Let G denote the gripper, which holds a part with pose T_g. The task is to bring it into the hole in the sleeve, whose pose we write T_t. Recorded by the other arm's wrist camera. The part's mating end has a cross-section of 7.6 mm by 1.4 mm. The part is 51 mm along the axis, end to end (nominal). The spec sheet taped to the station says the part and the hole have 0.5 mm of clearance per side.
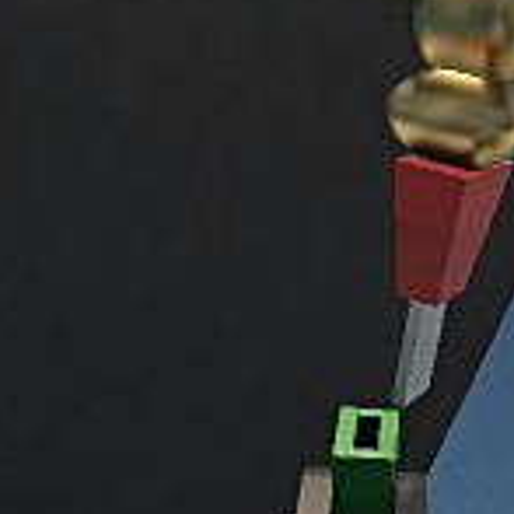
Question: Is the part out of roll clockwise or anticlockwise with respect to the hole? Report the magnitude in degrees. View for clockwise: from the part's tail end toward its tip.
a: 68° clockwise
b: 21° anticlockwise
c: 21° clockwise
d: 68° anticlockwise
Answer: c

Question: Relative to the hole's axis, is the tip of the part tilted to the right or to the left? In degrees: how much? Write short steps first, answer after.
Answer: Tip at (409, 396)
30 mm back along its center line: (463, 129)
If it were straight, that would be at (425, 124)
The difference has a component of 37.7 px to the right
At about 9.92 px/mm, that's 37.7 / 9.92 = 3.8 mm
Its tail end leans asin(3.8 / 30) = 7° that way, so its tip points to the left
Answer: left, 7°

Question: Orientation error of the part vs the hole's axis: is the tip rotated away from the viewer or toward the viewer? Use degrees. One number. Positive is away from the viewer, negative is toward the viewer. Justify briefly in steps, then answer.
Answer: If it were straight, the part would be seen about 68° from end-on
It's seen about 68° from end-on
Its tail end leans 68 - 68 = 0°
Answer: 0

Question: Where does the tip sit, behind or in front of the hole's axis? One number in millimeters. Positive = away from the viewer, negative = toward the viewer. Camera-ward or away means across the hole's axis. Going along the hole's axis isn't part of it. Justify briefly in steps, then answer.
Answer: Tip at (409, 396), hole at (367, 432)
Gap along the axis ≈ 3.2 mm
Pushed straight in, it lands at (408, 423)
Its miss has a component of 11.6 px away from the viewer
Scale that way ≈ 3.7 px/mm
Offset = 11.6 / 3.7 = 3.1 mm
Answer: 3.1
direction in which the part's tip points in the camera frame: [-0.13, 0.85, 0.52]
